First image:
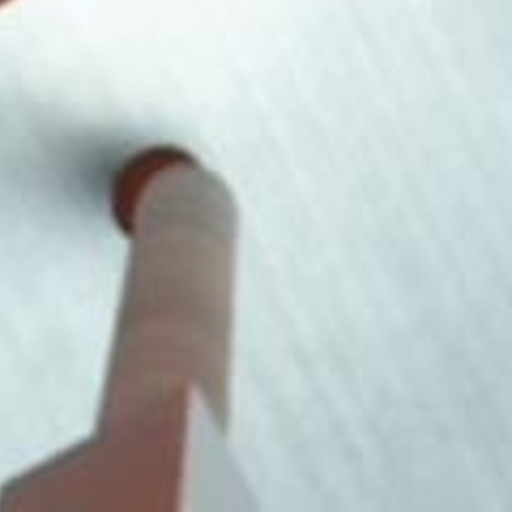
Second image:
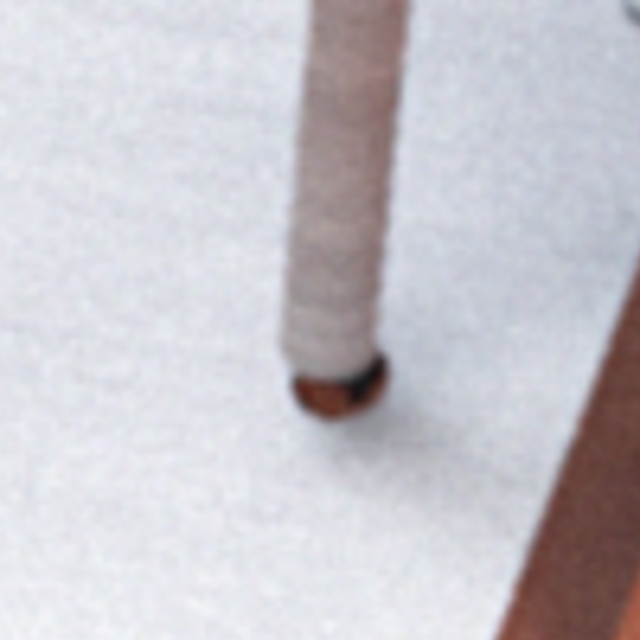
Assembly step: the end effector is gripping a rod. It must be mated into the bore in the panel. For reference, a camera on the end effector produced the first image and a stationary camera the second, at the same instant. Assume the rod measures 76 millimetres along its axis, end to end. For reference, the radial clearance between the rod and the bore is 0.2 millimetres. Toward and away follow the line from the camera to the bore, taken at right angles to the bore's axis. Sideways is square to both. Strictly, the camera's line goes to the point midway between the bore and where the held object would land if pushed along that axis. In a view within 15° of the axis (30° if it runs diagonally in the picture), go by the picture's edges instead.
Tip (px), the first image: (187, 215)
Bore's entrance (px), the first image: (160, 197)
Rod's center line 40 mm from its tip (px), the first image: (155, 483)
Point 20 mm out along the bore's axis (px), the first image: (245, 296)
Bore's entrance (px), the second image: (340, 378)
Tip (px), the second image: (326, 344)
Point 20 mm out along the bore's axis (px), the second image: (293, 224)
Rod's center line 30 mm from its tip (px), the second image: (357, 30)
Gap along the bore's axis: 5.4 mm
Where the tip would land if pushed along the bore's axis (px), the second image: (339, 385)
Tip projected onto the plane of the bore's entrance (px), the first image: (166, 191)

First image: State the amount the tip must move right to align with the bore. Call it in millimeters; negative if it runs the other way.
-0.5

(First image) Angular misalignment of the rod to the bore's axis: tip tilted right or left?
Right

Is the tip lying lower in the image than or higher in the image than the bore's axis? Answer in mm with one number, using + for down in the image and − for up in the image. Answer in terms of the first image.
-0.4

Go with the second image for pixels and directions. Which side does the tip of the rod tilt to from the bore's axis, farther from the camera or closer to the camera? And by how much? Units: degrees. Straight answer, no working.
Closer, 10 deg
